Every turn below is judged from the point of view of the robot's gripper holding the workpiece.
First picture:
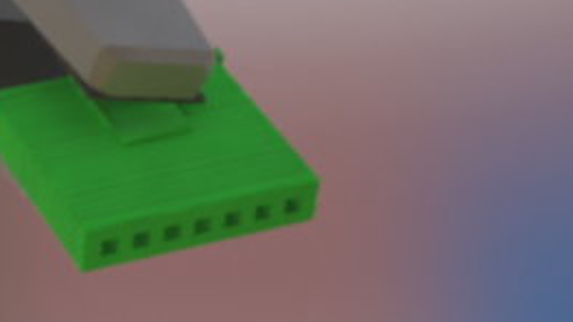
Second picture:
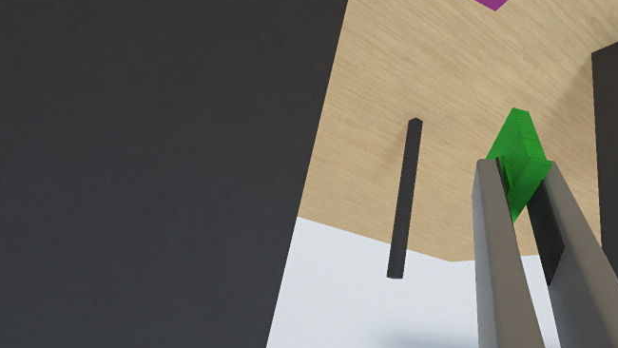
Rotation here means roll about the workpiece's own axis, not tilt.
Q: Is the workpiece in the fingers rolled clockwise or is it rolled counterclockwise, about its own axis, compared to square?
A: clockwise
